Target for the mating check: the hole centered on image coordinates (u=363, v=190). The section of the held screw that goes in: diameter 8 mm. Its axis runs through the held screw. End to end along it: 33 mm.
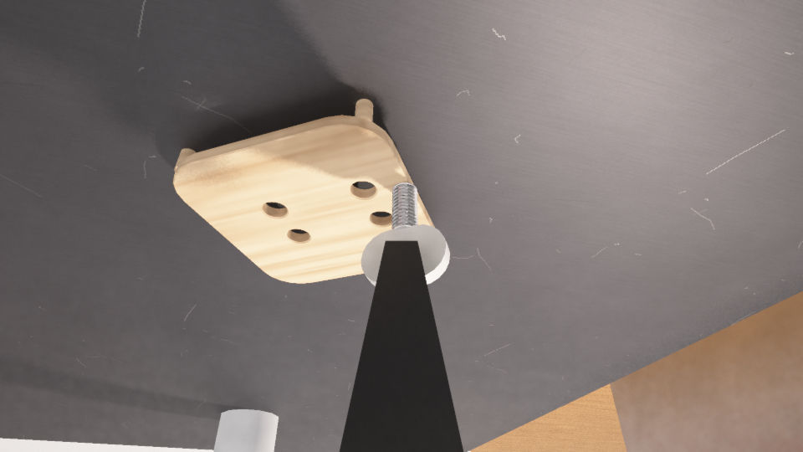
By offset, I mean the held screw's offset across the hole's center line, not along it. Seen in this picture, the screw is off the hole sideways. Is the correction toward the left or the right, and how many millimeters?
Toward the left, 12.9 mm
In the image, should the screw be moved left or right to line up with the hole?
Left
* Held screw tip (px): (404, 189)
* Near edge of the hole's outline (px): (362, 182)
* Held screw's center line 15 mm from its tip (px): (404, 229)
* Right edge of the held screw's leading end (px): (417, 190)
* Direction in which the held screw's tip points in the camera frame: [0.00, -0.81, 0.59]
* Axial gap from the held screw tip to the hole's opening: 0.02 cm
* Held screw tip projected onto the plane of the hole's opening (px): (404, 189)
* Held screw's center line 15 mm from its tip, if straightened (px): (404, 229)
